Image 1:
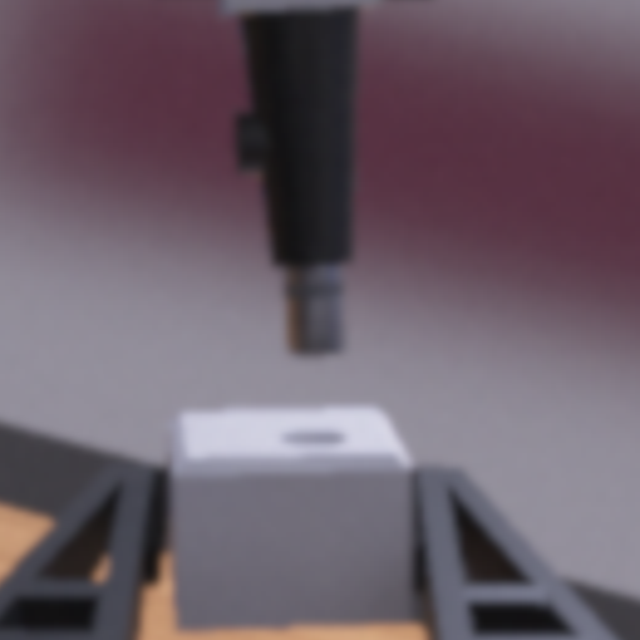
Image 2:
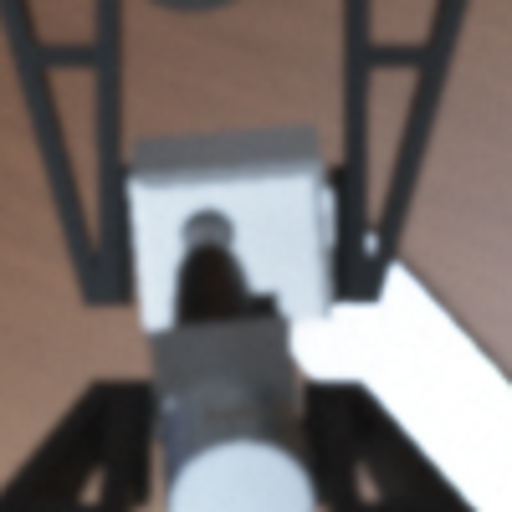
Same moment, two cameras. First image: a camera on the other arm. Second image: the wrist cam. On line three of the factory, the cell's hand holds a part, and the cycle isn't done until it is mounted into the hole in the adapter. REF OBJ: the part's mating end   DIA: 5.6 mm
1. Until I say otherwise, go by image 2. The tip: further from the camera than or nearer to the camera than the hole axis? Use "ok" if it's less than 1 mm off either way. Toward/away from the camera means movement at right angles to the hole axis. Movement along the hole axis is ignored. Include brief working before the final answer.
Image 2: tip at (206, 245), hole at (208, 234)
Image 1: tip at (317, 352), hole at (314, 437)
Let g be the gap along the axis, d the offset away from image 2's camera, and s the offset to the right in image 2
s ≈ -0.3 mm
In image 2 it looks 1.1 mm out along the axis: 0.33 g + 0.95 d = 1.1
In image 1 it looks 7.8 mm out along the axis: 0.97 g + 0.24 d = 7.8
Solving: g = 8.5 mm, d = -1.8 mm
Answer: nearer
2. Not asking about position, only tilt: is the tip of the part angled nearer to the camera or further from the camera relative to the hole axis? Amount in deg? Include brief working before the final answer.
If it were straight, the part would be seen about 19° from end-on
It's seen about 24° from end-on
Its back end leans 24 - 19 = 5° further from the camera, so its tip points nearer to the camera
Answer: nearer, 5°
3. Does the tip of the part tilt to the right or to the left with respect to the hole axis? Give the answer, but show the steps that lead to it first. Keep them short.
Tip at (206, 245)
50 mm back along its center line: (237, 477)
If it were straight, that would be at (209, 434)
The difference has a component of 27.6 px to the right
At about 11.4 px/mm, that's 27.6 / 11.4 = 2.4 mm
Its back end leans asin(2.4 / 50) = 3° that way, so its tip points to the left
Answer: left
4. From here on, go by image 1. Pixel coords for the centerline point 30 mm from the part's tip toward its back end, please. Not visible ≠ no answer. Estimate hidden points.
(299, 24)
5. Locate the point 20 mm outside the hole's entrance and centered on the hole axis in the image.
(313, 225)
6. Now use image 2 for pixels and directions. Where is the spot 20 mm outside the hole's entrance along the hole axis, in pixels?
(209, 298)
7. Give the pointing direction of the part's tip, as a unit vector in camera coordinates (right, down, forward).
[-0.05, -0.39, 0.92]
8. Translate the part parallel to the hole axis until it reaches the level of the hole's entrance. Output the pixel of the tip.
(205, 220)
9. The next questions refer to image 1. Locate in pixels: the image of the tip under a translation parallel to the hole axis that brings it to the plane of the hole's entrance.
(317, 442)
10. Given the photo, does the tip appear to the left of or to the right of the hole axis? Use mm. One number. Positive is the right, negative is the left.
+0.3
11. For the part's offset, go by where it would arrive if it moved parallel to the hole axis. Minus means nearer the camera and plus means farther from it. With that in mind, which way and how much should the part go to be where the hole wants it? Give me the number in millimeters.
+1.7 mm
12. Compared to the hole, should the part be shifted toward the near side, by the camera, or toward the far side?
Toward the far side, 1.7 mm.
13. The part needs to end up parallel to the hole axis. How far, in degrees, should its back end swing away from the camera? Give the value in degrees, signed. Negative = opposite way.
-5
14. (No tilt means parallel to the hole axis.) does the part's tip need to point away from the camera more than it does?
yes
